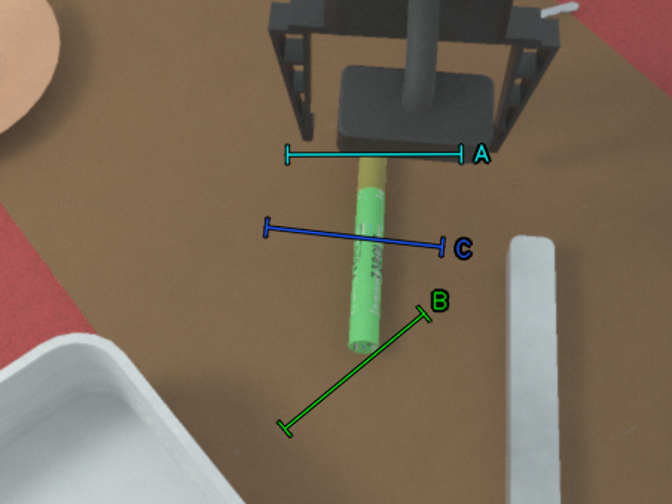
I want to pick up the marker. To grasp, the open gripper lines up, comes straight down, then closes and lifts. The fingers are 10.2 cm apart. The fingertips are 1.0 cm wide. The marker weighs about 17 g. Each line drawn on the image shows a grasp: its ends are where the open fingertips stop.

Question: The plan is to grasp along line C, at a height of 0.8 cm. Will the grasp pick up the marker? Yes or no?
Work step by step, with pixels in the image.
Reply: Open fingertips: (266, 227) and (442, 246)
Way in: clear.
The fingers overlap it by 0.8 cm from their tips.
Width at the pads: 1.5 cm
Once gripped, the pads press on it head-on.
Weight: about 17 g
Center of mass: (369, 237), 0.1 cm horizontally from the middle of where it's gripped
The pads can hold that.
Answer: Yes
